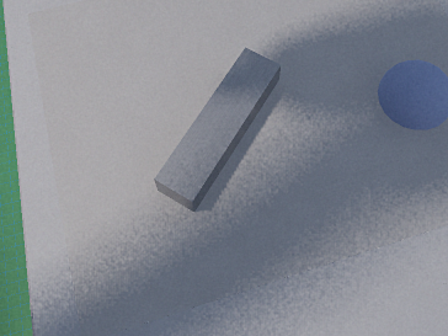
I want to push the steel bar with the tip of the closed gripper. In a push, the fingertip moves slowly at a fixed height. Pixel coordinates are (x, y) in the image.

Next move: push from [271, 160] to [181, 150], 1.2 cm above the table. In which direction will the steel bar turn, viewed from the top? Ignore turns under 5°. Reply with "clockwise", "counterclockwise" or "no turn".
clockwise
